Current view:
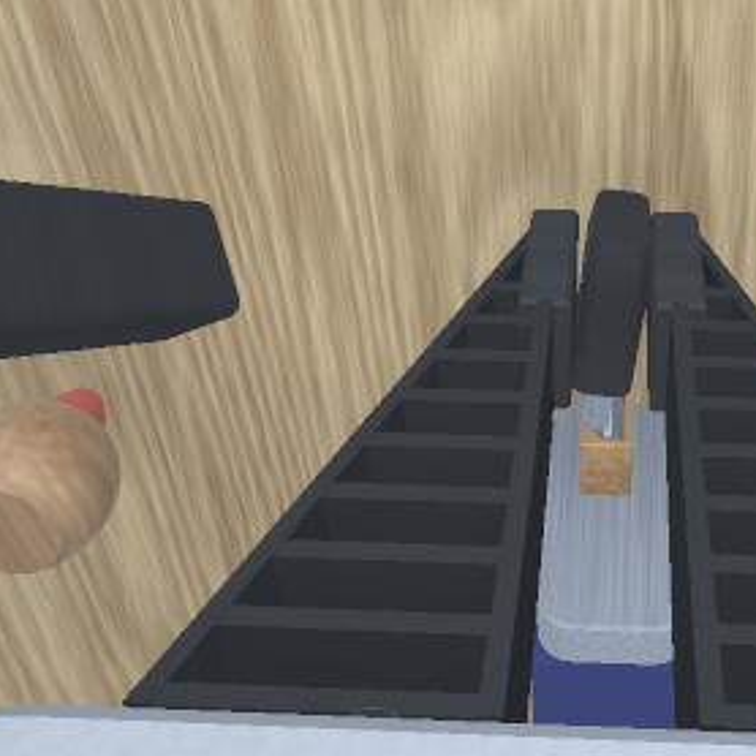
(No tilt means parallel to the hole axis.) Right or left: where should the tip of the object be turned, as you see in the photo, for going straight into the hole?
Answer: right
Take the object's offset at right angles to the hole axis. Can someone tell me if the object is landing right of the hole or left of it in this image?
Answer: It's landing left of it.
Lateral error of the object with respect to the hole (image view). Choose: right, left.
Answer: Left
